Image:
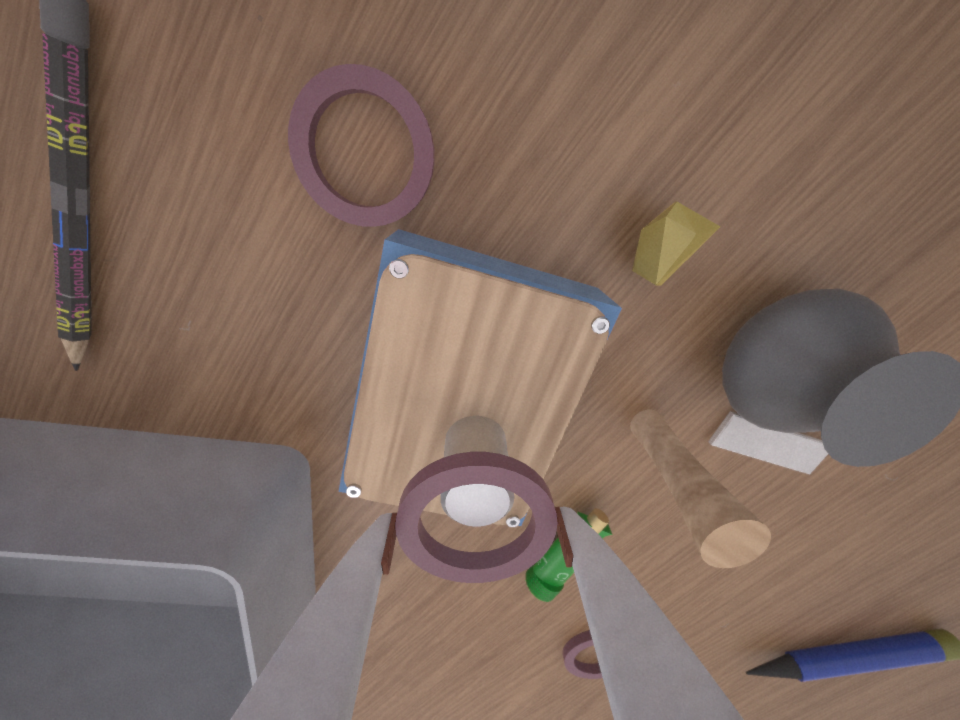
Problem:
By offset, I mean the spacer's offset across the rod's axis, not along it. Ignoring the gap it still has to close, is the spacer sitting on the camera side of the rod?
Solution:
No
